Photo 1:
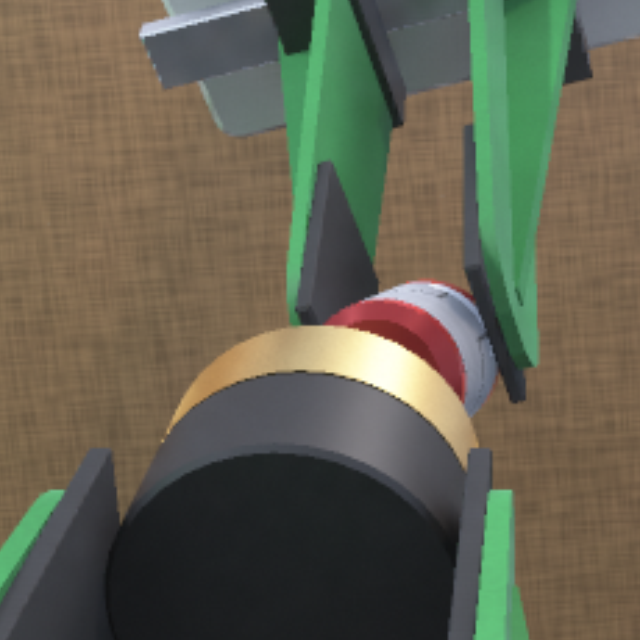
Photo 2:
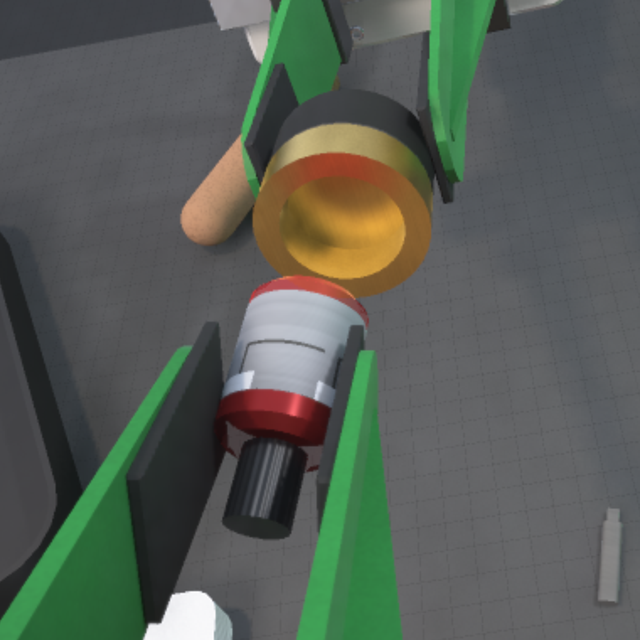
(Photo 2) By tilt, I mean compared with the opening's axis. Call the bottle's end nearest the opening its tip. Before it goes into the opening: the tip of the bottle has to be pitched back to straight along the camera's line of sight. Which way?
Away from the lens
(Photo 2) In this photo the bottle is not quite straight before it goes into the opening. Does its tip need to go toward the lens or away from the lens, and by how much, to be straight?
Away from the lens, 19°
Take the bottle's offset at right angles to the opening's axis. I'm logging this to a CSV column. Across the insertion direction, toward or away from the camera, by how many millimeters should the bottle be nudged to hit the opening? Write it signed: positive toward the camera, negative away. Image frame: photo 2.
2.0
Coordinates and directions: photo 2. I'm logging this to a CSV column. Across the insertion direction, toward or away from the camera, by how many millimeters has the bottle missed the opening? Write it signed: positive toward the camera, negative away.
-2.0
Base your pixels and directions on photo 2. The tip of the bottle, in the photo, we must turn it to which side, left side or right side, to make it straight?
left
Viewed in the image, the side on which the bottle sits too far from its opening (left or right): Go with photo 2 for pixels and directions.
Left
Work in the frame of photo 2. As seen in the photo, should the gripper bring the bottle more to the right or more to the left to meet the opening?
It should bring it more to the right.
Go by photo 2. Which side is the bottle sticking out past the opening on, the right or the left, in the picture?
left
